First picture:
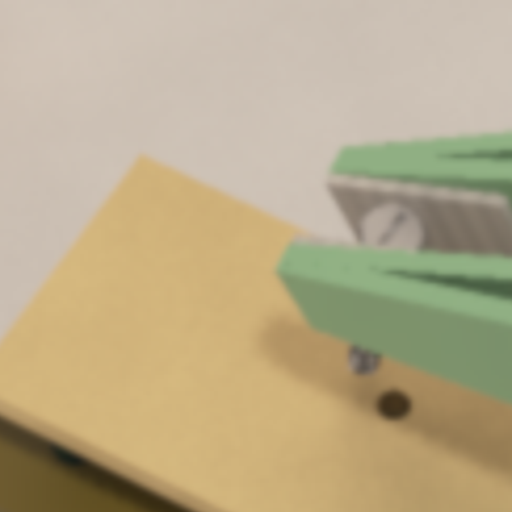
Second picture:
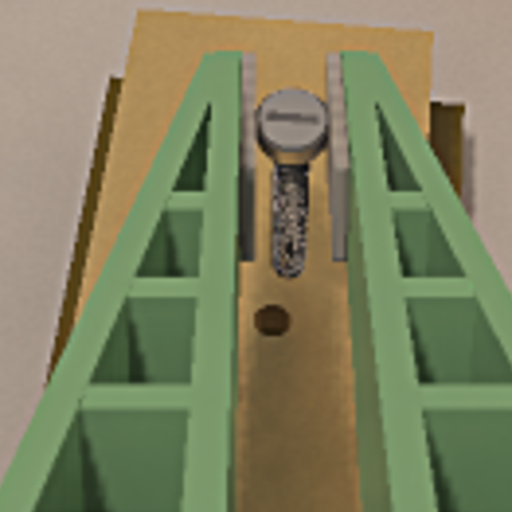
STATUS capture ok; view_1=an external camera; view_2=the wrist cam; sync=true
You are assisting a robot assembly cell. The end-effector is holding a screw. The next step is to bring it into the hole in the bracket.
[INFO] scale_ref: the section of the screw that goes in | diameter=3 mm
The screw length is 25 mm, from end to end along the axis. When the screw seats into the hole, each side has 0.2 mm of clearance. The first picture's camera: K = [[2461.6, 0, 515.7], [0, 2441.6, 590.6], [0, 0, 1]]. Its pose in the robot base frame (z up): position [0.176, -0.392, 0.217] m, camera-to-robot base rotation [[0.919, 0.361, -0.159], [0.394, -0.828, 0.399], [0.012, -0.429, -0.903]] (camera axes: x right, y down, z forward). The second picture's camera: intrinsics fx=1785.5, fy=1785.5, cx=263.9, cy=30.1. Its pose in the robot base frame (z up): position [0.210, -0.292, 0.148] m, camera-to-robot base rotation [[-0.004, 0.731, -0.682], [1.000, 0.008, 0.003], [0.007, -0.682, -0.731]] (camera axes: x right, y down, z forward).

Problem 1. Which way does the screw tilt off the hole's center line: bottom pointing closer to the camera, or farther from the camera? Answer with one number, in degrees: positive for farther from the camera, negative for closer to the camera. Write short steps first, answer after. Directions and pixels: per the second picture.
Bottom at (288, 264)
20 mm back along its center line: (291, 149)
If it were straight, that would be at (293, 116)
The difference has a component of 31.4 px closer to the camera
At about 9.84 px/mm, that's 31.4 / 9.84 = 3.2 mm
Its top leans asin(3.2 / 20) = 9° that way, so its bottom points farther from the camera
So: +9

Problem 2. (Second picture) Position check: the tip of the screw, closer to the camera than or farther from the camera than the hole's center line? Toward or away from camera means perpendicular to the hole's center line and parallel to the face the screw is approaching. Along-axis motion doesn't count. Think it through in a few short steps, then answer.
The second picture: bottom at (288, 264), hole at (272, 320)
The first picture: bottom at (363, 362), hole at (393, 405)
Let g be the gap along the axis, d the offset away from the second picture's camera, and s the offset to the right in the second picture
s ≈ 1.3 mm
In the second picture it looks 4.8 mm out along the axis: 0.56 g + 0.83 d - 0.01 s = 4.8
In the first picture it looks -2.6 mm across the axis (right is positive): -0.87 d + 0.48 s = -2.6
Solving: g = 3.1 mm, d = 3.7 mm
So: farther

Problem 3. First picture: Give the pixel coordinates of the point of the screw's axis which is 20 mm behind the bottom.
(386, 258)

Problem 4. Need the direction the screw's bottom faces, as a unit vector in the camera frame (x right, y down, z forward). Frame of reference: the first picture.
[-0.16, 0.36, 0.92]

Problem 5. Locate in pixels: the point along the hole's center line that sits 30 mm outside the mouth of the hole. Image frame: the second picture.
(276, 94)

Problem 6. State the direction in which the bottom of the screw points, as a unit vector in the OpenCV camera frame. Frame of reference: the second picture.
[0.00, 0.56, 0.83]

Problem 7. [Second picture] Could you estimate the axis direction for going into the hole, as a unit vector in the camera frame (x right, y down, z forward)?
[-0.01, 0.68, 0.73]

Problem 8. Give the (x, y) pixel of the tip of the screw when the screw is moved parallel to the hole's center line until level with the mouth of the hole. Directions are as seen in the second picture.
(288, 286)

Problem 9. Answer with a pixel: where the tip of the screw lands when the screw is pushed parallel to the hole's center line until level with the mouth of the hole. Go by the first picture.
(364, 379)
